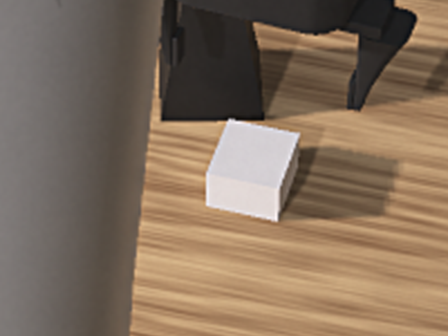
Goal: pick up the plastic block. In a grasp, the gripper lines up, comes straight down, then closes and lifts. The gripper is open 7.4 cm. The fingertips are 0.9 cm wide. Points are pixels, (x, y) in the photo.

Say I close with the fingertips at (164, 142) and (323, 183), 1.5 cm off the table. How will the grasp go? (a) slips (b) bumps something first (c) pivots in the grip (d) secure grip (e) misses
d
